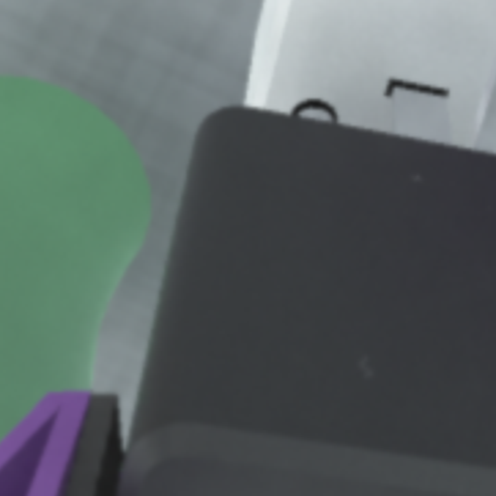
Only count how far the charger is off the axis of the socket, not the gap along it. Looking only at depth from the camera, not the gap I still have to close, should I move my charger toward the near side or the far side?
Toward the far side.
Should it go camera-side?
No.
